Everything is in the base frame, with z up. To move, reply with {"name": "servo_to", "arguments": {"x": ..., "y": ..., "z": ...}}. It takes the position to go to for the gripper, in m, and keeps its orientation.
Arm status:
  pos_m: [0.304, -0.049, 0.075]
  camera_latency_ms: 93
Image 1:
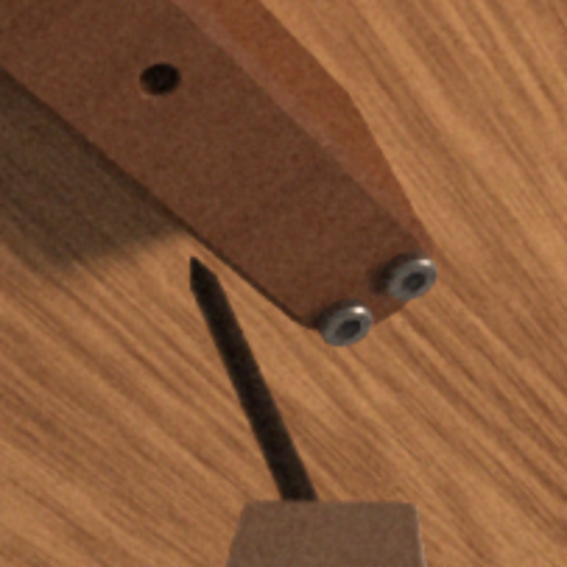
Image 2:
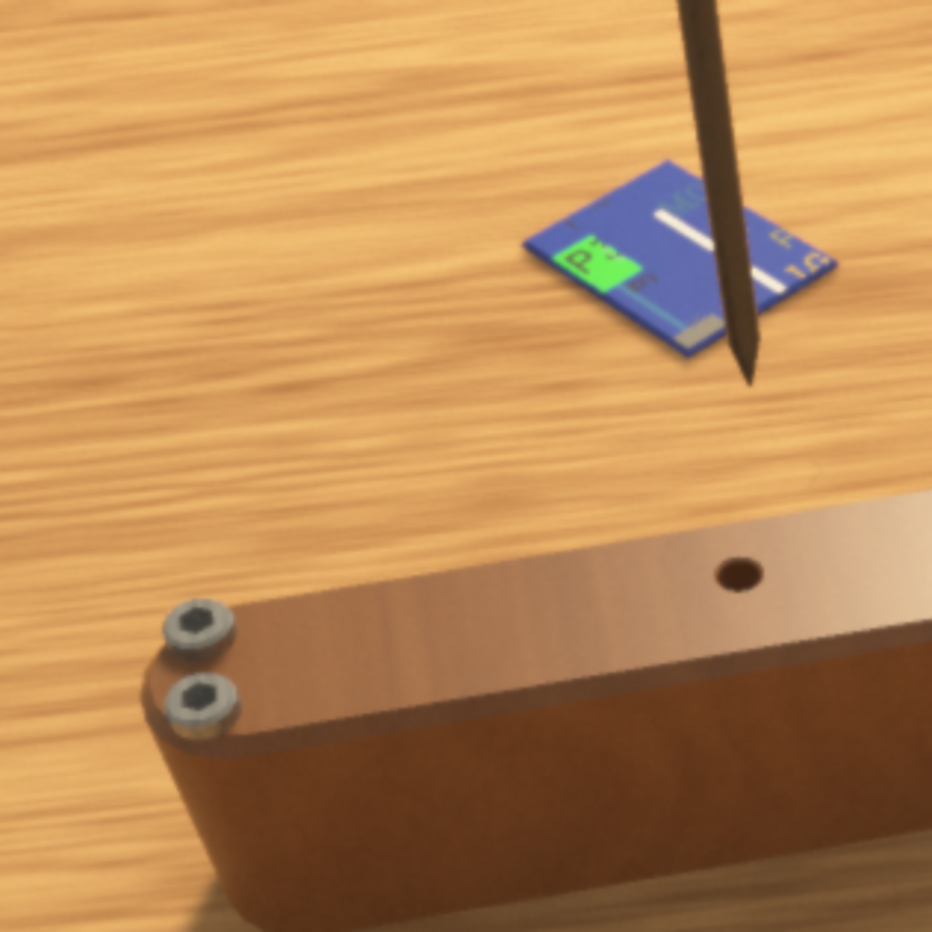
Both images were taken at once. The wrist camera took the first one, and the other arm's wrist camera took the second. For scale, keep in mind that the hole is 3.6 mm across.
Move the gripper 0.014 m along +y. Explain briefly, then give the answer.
Now at [0.304, -0.049, 0.075]
Move by [0.000, 0.014, 0.000]
x: 0.304 + 0.000 = 0.304
y: -0.049 + 0.014 = -0.035
z: 0.075 + 0.000 = 0.075
Final answer: {"name": "servo_to", "arguments": {"x": 0.304, "y": -0.035, "z": 0.075}}
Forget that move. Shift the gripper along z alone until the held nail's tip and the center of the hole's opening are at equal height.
{"name": "servo_to", "arguments": {"x": 0.304, "y": -0.049, "z": 0.055}}
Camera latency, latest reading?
93 ms
